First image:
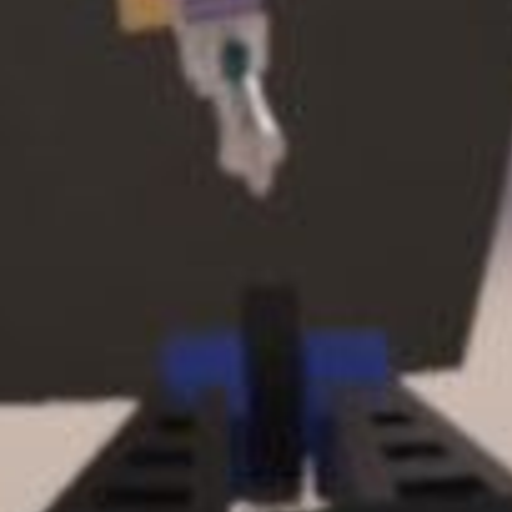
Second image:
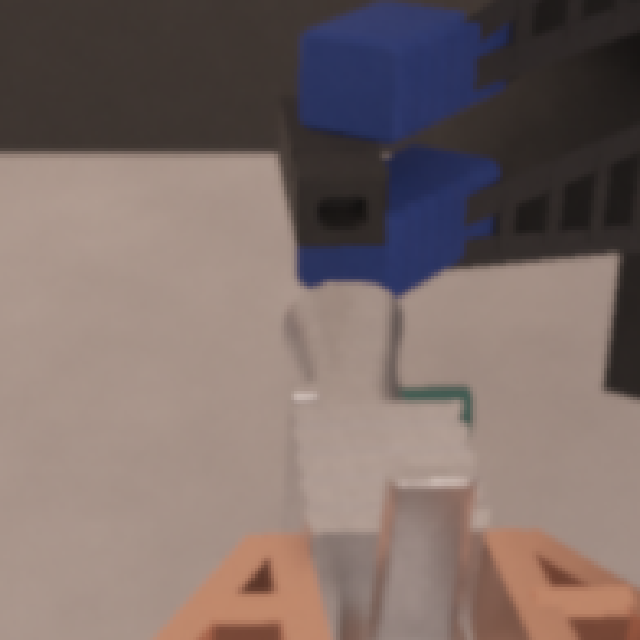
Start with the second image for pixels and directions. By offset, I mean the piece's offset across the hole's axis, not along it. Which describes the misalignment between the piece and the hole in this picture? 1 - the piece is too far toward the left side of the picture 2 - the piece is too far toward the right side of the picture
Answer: 1

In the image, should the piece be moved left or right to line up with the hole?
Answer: Right

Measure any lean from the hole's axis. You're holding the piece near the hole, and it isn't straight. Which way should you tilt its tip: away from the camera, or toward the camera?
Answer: away
